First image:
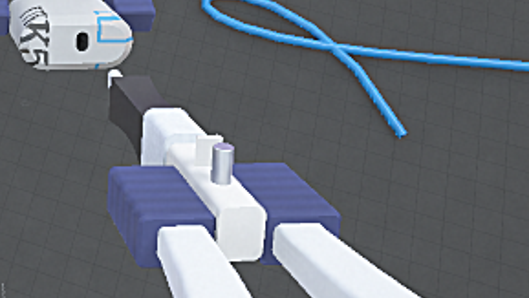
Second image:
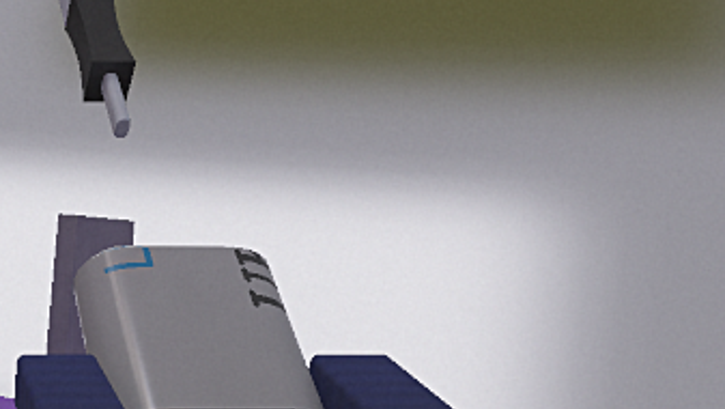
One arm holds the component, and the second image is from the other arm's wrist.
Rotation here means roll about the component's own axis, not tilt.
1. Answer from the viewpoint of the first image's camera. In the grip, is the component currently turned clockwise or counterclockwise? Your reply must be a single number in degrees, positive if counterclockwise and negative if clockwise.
0

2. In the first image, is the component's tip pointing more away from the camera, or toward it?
Away

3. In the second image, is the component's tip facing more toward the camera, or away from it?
Toward
